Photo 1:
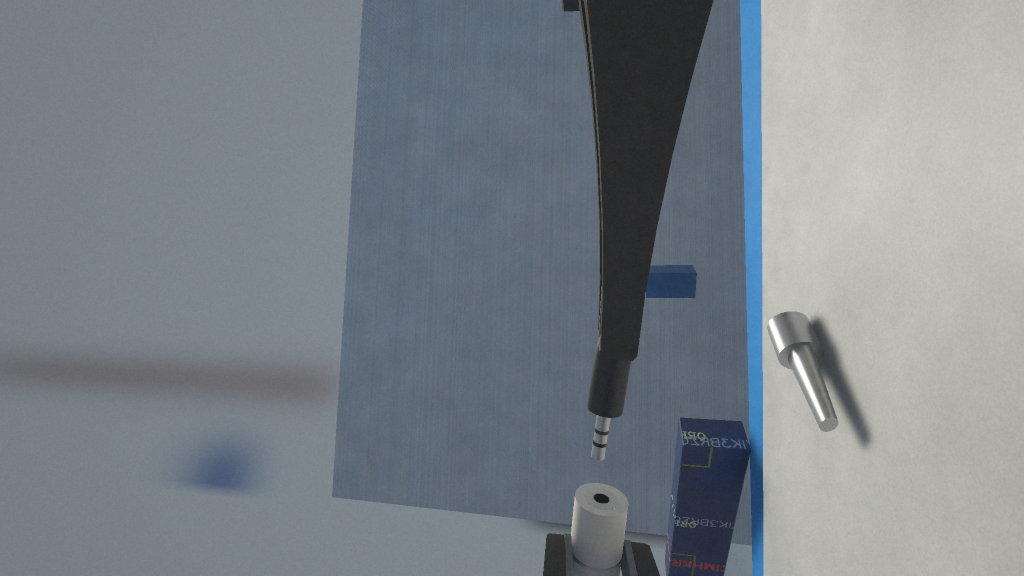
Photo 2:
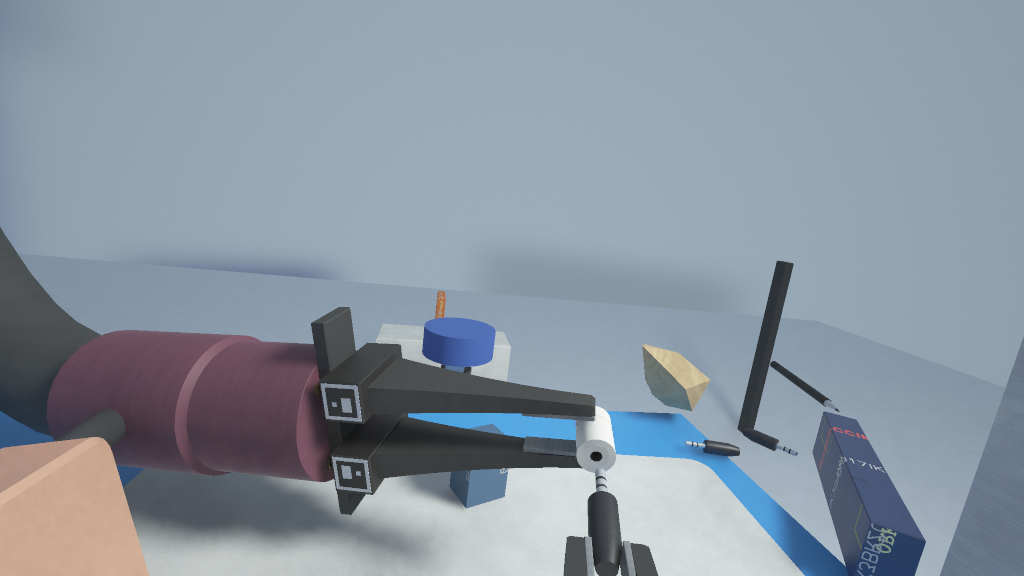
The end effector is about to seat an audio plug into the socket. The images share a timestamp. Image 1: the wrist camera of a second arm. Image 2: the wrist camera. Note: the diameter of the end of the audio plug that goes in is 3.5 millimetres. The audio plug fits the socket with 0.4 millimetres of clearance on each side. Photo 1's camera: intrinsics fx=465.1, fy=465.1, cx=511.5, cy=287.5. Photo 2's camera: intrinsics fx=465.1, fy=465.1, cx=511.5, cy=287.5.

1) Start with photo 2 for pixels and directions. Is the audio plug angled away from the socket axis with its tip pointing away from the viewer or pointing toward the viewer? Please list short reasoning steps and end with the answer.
Tip at (600, 471)
30 mm back along its center line: (605, 547)
If it were straight, that would be at (607, 544)
The difference has a component of 3.0 px away from the viewer
At about 3.01 px/mm, that's 3.0 / 3.01 = 1.0 mm
Its back end leans asin(1.0 / 30) = 2° that way, so its tip points toward the viewer
Answer: toward

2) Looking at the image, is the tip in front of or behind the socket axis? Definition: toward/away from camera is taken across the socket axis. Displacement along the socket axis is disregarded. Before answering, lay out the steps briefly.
Photo 2: tip at (600, 471), socket at (596, 456)
Photo 1: tip at (597, 458), socket at (601, 498)
Let g be the gap along the axis, d the offset away from photo 2's camera, and s the offset to the right in photo 2
s ≈ 0.9 mm
In photo 2 it looks 4.8 mm out along the axis: 0.59 g + 0.81 d = 4.8
In photo 1 it looks 9.3 mm out along the axis: 0.83 g + 0.15 d + 0.53 s = 9.3
Solving: g = 11.0 mm, d = -2.1 mm
Answer: in front
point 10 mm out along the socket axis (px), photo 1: (605, 464)
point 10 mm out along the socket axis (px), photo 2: (597, 475)
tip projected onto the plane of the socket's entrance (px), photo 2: (598, 451)
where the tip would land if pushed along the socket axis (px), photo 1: (593, 496)
